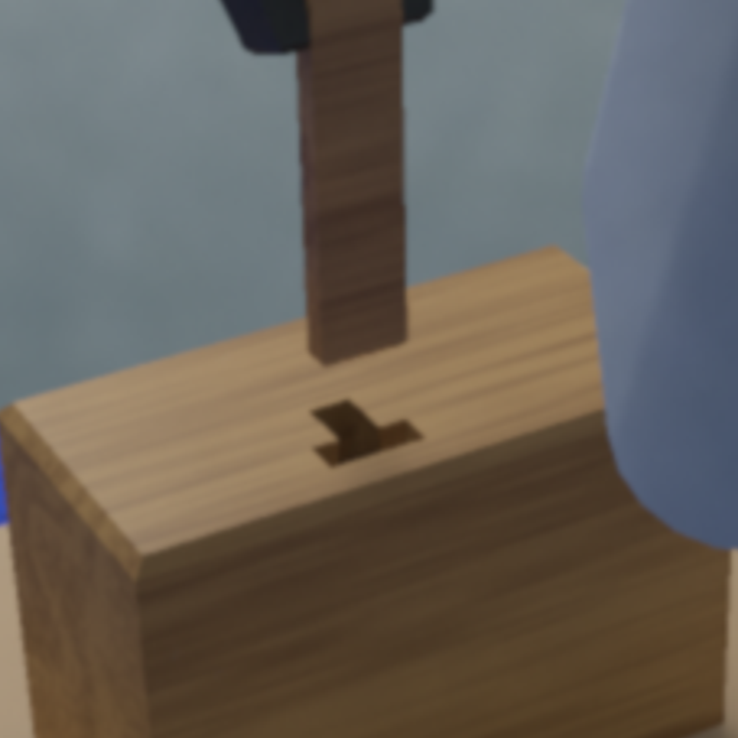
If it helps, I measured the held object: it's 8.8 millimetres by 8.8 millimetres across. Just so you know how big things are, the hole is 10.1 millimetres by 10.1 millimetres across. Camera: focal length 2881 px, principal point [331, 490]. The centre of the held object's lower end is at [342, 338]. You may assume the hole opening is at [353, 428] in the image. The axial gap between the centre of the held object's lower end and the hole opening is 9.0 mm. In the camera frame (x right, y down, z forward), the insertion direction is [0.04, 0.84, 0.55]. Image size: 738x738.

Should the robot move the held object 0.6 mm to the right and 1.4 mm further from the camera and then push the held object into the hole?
Not yet. That move goes the wrong way. Move the held object 0.6 mm to the right and 1.4 mm nearer to the camera. Then push it straight in.
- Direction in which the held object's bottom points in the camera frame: [0.03, 0.84, 0.54]
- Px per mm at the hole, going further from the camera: 5.6
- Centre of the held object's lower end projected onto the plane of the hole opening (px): [346, 421]
